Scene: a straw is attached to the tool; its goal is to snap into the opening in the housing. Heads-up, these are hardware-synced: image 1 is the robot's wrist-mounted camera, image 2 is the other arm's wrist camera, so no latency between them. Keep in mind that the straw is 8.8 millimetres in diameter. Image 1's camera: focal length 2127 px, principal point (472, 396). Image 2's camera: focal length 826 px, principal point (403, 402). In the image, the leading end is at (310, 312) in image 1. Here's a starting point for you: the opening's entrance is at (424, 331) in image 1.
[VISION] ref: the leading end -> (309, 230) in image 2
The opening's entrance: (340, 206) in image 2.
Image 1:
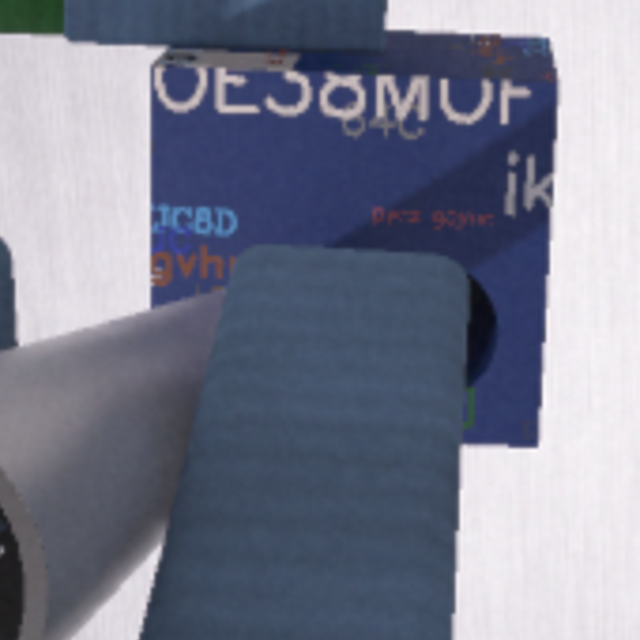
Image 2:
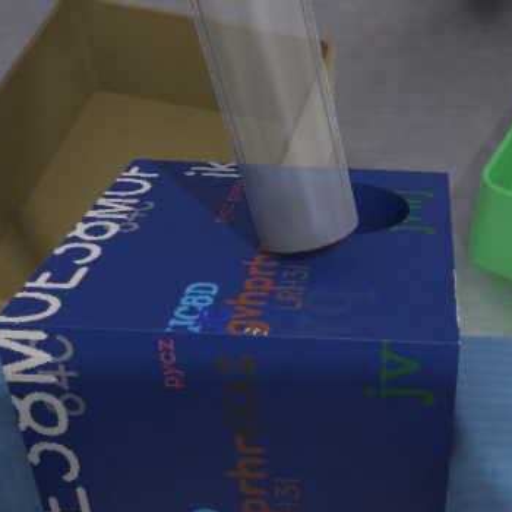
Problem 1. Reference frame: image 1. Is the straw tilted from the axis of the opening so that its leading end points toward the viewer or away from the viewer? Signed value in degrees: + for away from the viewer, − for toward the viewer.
+12

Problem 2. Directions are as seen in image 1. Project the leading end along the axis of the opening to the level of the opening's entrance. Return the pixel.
(312, 307)

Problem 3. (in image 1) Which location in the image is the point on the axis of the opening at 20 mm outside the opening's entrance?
(417, 393)

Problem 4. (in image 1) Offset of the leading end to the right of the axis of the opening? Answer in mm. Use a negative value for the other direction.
-11

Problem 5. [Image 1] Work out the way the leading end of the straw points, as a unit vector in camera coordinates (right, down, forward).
[-0.01, -0.08, 1.00]

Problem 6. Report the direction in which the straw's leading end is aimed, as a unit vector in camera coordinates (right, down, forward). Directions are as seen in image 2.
[0.18, 0.81, 0.56]

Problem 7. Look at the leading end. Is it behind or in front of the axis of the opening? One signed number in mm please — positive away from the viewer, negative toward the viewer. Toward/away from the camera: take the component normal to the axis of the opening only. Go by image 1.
0

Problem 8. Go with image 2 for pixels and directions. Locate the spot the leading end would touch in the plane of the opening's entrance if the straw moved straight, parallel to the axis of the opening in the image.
(310, 250)

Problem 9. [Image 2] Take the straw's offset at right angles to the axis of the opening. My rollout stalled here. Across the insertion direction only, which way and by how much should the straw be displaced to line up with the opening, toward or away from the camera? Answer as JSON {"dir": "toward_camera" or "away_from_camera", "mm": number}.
{"dir": "away_from_camera", "mm": 10}

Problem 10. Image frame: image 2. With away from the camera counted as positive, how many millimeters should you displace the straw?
10 mm
